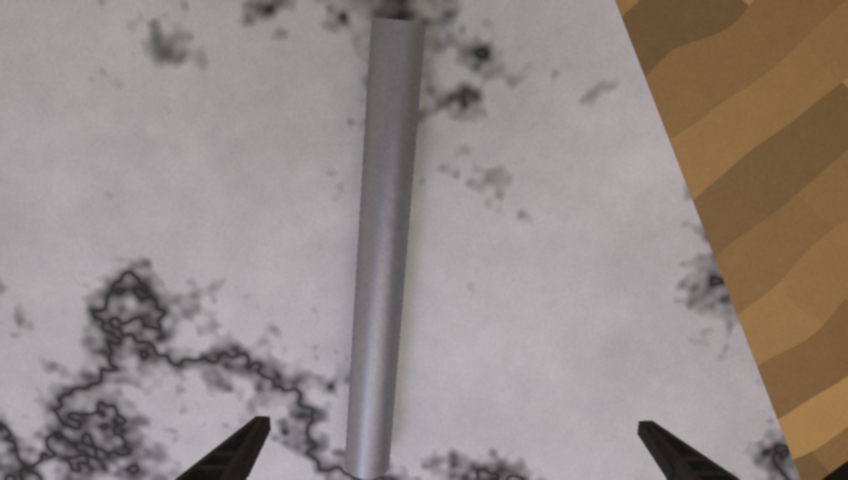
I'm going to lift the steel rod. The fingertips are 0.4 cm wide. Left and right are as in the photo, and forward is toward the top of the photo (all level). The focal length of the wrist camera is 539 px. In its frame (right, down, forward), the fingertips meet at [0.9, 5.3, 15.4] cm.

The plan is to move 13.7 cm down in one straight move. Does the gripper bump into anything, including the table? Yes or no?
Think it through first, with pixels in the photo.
Path of the gripper's tip: [454, 424] to [440, 277]
Height above the table: 10.8 cm to -3.0 cm
After 10.9 cm, a finger hits the table at [551, 293].
Answer: Yes
